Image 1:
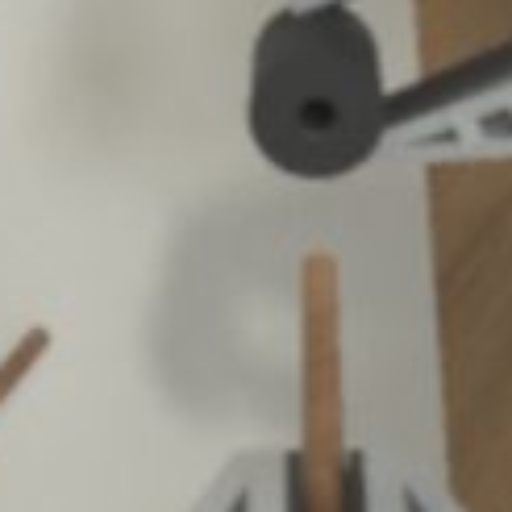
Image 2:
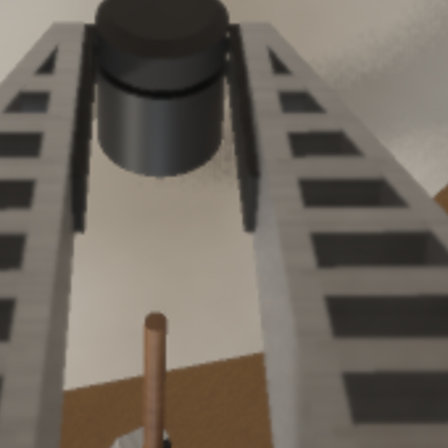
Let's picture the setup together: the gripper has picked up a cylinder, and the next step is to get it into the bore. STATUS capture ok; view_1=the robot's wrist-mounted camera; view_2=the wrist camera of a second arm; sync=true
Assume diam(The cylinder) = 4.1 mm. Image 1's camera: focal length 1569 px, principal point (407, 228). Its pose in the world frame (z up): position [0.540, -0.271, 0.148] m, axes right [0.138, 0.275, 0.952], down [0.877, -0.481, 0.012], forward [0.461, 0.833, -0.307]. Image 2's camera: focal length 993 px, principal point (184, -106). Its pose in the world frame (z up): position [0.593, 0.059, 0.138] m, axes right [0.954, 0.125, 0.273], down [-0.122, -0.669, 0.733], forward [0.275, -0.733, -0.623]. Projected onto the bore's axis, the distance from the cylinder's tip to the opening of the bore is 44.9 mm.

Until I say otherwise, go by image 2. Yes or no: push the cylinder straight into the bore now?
Yes. It's lined up and straight, so push it straight in.
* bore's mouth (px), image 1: (317, 117)
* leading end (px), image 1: (319, 267)
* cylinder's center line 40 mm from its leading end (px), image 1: (323, 469)
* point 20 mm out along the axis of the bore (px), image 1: (318, 177)
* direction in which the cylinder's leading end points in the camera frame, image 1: [-0.06, -0.46, 0.89]
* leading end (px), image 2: (155, 321)
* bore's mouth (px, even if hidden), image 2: (159, 131)
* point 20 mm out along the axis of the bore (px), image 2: (158, 222)
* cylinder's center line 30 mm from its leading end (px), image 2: (153, 425)
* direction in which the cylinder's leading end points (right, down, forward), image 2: [0.03, -0.88, -0.48]
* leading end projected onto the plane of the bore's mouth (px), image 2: (159, 131)
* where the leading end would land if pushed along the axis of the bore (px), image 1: (316, 116)
